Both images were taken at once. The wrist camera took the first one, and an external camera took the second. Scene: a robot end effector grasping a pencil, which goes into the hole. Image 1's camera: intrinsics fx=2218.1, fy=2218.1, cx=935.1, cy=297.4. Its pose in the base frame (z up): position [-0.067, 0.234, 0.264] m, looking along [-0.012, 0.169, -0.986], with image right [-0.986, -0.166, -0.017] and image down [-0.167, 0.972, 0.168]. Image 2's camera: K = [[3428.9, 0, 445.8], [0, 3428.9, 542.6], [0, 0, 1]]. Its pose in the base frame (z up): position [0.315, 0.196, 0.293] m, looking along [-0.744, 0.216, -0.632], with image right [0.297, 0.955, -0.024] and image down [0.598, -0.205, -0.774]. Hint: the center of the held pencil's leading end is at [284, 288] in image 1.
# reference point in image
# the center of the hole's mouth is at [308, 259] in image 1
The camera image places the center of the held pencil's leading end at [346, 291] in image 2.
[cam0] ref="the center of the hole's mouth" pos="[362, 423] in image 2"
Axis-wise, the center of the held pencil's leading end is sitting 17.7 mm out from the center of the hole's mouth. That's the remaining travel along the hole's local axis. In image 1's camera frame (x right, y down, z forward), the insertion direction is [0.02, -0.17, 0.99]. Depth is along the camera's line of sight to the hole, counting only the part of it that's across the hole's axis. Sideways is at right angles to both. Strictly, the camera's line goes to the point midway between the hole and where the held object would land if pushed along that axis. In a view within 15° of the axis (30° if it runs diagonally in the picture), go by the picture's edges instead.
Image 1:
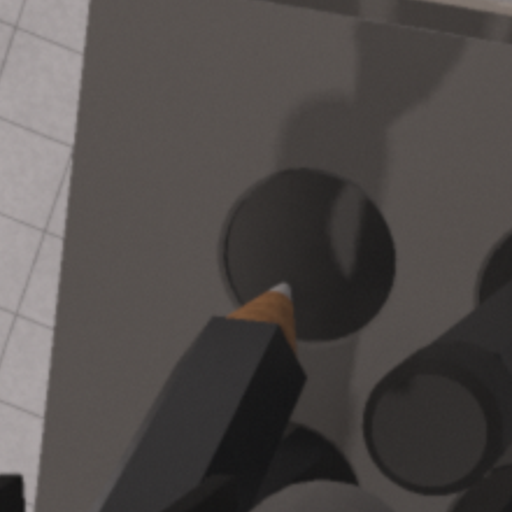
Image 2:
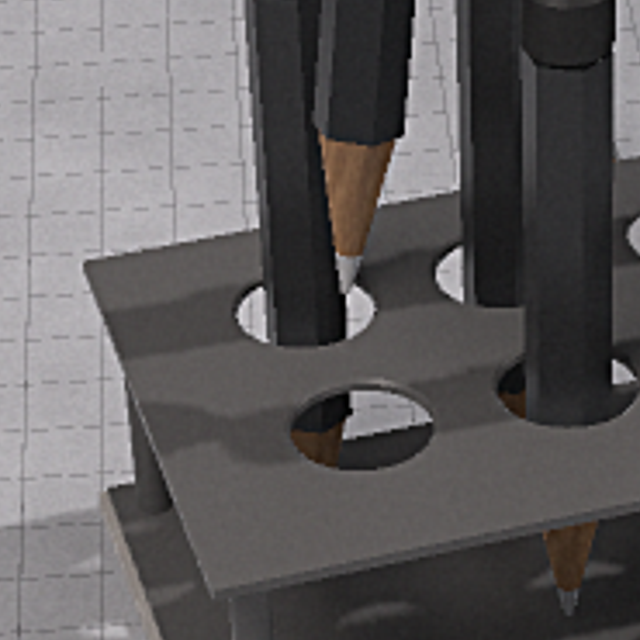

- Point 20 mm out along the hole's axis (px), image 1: [244, 291]
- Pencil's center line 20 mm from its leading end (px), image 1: [243, 368]
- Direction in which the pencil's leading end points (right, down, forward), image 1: [-0.10, -0.34, 0.93]
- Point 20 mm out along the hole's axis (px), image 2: [355, 288]
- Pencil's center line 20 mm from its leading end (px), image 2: [358, 134]
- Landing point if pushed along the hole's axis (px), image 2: [352, 410]
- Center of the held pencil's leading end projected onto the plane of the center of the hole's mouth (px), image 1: [337, 260]

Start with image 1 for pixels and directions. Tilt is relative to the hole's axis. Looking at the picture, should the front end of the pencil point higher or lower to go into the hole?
lower

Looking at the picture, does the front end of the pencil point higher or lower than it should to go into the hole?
higher

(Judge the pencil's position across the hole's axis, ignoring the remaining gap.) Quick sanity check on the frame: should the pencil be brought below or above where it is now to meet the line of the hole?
Above

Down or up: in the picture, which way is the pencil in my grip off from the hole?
down

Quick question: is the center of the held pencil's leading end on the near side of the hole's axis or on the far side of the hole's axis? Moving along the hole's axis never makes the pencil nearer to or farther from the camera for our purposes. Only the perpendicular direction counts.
Near side

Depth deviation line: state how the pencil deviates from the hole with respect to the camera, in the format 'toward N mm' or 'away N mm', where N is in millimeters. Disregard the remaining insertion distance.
toward 3 mm

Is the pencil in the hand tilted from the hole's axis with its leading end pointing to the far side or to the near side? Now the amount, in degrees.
1 degree to the far side

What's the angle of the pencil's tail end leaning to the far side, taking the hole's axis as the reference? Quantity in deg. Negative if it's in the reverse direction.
-1

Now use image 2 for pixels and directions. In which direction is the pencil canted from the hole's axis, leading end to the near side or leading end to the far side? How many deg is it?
11 degrees to the near side
